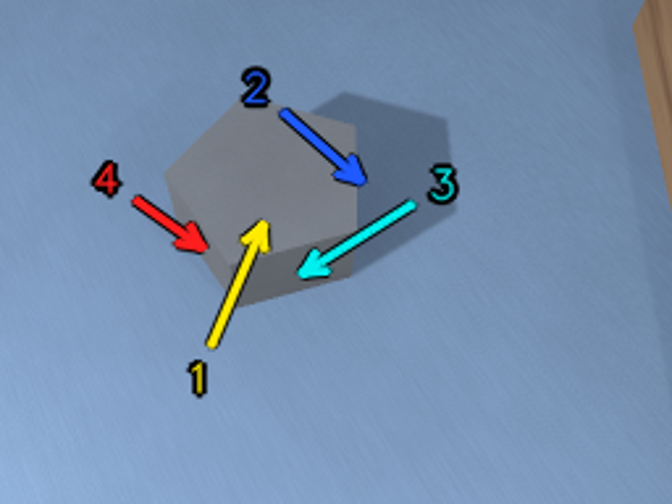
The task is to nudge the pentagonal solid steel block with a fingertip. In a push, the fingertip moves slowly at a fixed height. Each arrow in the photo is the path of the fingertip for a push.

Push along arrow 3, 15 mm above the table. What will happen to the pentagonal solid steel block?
It slides, and turns clockwise by about 35° (seen from above).
